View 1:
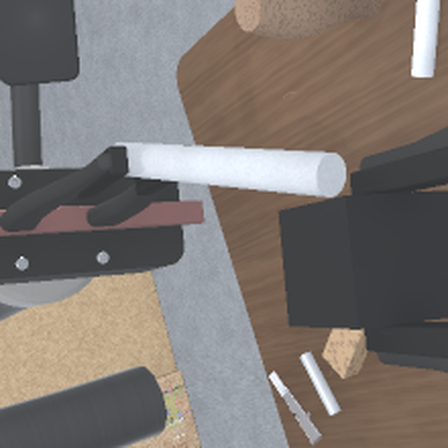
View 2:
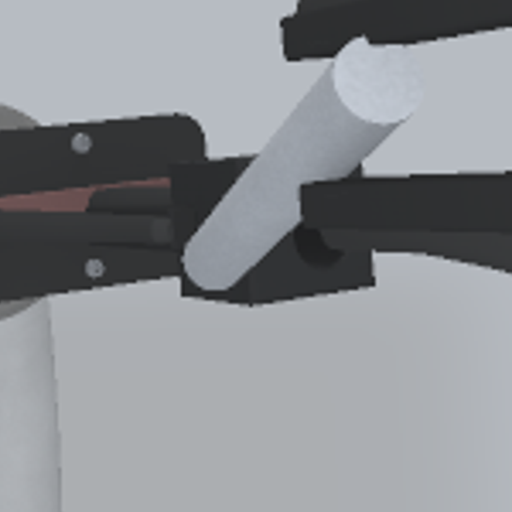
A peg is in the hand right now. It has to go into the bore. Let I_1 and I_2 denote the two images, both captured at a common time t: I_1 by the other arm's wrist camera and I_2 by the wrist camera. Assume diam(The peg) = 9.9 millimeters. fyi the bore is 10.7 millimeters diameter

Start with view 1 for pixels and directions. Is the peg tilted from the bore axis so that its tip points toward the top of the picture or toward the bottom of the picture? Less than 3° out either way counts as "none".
down

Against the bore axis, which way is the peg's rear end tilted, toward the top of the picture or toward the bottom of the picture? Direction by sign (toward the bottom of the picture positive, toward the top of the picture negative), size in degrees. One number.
-13

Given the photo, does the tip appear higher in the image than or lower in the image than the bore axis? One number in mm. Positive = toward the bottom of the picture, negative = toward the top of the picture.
-22

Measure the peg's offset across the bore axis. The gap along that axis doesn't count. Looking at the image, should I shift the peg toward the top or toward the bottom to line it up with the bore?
Shift it toward the bottom of the image.

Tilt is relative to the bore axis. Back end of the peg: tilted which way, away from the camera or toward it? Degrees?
Toward the camera, 16°

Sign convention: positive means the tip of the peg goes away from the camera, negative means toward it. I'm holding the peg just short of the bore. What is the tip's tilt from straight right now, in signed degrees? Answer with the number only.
16
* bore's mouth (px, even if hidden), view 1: [340, 274]
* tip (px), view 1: [331, 175]
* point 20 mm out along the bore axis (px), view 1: [296, 276]
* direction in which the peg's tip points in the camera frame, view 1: [0.66, 0.12, -0.75]
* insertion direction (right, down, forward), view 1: [0.39, -0.07, -0.92]
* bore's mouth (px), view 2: [323, 235]
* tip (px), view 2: [213, 260]
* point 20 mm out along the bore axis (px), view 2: [391, 238]
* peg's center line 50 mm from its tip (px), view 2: [295, 170]
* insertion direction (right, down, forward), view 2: [-0.38, 0.07, 0.92]
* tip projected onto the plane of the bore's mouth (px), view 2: [208, 260]
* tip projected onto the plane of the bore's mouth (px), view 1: [336, 173]

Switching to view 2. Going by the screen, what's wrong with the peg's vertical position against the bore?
It's low

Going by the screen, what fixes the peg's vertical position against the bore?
Bring it higher
